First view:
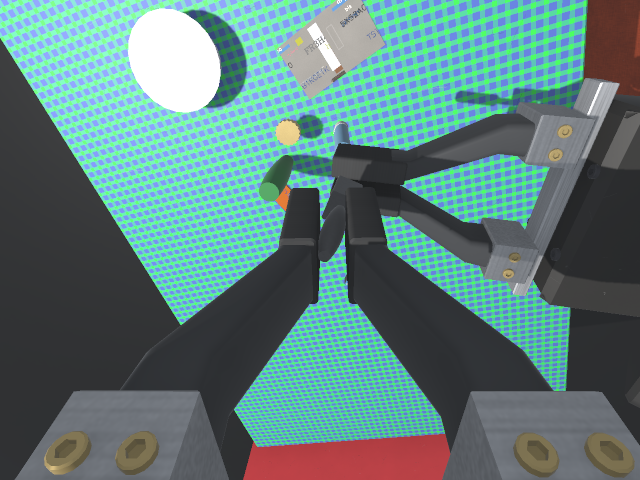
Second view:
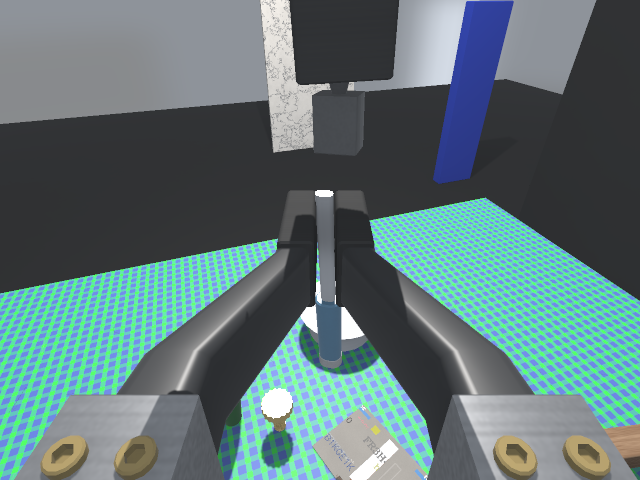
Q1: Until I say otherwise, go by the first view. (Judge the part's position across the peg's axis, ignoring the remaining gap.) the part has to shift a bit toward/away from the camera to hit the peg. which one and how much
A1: away, 4.4 mm

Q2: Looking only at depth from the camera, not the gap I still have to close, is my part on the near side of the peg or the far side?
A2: It's on the near side.

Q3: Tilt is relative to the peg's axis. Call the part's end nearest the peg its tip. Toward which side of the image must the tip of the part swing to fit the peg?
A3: Left

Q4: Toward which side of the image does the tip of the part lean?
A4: Right

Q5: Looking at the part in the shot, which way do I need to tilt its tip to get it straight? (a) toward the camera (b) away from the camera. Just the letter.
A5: a

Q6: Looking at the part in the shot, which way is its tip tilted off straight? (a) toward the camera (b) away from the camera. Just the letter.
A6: b

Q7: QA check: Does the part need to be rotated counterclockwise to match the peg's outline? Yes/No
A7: Yes

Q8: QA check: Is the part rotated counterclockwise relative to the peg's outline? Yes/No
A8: No

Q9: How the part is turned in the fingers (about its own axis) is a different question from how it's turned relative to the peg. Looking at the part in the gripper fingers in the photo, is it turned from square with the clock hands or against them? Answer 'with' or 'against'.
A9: with

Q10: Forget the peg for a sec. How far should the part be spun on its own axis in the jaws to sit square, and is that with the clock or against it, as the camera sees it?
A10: 21.4 degrees against the clock

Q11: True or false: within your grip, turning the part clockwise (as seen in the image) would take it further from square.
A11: True
